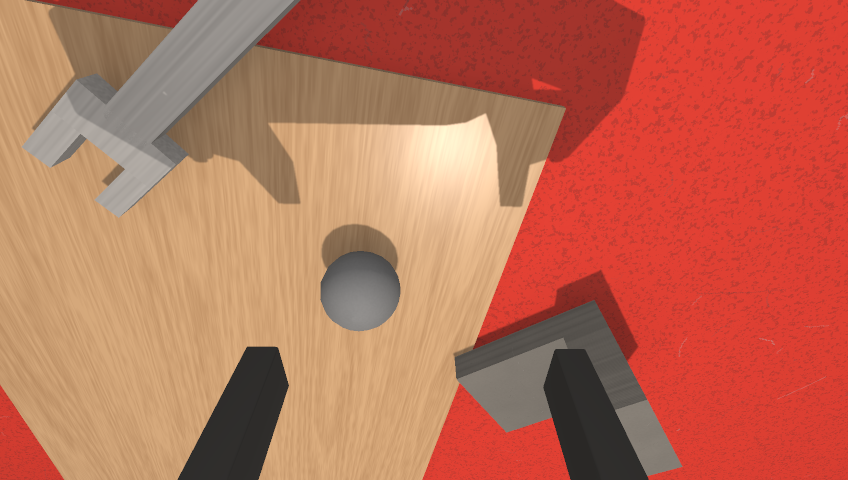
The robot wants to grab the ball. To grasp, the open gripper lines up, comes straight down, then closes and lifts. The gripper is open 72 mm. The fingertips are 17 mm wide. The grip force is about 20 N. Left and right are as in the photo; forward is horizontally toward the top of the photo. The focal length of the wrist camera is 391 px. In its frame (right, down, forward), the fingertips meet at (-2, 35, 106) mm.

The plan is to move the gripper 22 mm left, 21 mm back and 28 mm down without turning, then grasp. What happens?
The fingers miss it, and close on air.
